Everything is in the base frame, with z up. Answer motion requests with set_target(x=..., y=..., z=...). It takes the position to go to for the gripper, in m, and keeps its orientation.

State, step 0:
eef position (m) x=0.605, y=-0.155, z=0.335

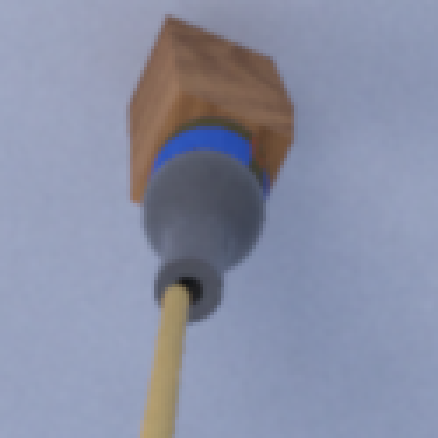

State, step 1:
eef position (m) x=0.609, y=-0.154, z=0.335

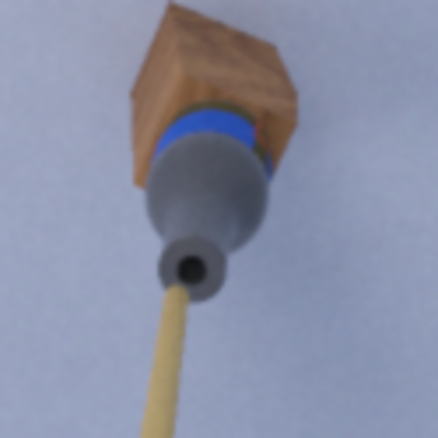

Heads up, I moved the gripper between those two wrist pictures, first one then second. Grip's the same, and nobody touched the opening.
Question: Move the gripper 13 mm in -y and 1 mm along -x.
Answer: set_target(x=0.608, y=-0.167, z=0.335)
